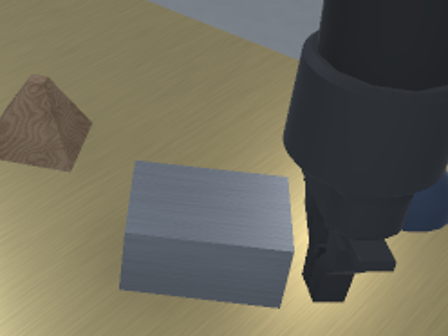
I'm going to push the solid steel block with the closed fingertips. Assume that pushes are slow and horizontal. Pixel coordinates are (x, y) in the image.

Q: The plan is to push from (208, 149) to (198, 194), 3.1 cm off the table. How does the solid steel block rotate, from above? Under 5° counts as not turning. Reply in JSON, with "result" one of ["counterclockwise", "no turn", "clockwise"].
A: {"result": "counterclockwise"}
